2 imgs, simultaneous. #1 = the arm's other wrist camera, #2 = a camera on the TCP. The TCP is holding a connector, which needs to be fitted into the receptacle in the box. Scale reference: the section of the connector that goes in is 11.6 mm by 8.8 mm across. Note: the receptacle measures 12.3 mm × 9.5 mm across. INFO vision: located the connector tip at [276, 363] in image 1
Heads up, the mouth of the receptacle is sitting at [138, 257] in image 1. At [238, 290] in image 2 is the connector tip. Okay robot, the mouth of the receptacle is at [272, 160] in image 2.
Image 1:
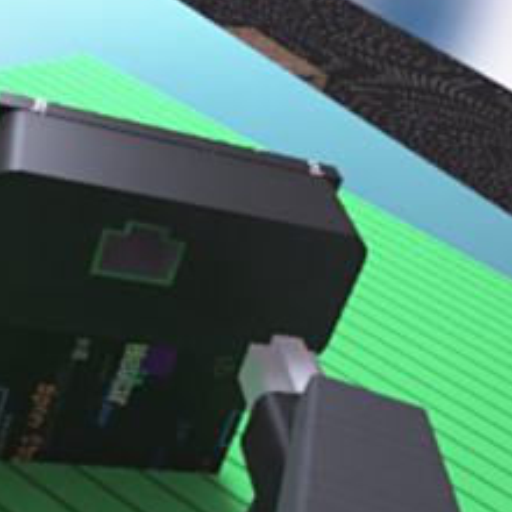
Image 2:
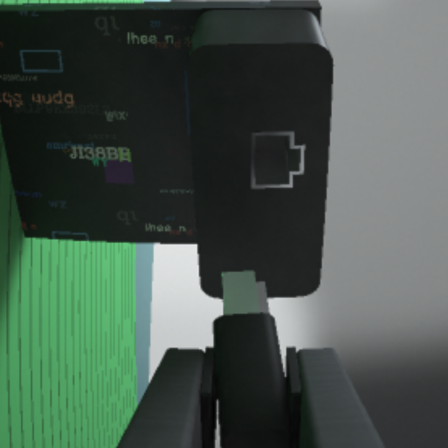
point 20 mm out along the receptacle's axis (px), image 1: [149, 333]
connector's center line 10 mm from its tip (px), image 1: [292, 402]
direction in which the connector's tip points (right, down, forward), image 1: [-0.29, -0.38, 0.88]
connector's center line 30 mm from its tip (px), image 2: [250, 403]
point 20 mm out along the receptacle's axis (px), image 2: [278, 217]
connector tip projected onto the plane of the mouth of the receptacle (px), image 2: [237, 251]
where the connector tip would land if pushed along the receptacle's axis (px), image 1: [260, 314]
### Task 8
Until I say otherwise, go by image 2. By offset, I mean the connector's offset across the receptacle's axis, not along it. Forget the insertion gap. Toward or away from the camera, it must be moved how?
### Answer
Toward the camera
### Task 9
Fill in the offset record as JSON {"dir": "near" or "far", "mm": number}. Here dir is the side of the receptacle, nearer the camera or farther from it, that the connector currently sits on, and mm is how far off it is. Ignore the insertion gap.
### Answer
{"dir": "far", "mm": 24}
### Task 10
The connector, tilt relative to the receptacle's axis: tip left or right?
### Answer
left
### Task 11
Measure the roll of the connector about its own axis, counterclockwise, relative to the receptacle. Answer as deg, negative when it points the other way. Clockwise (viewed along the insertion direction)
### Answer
0
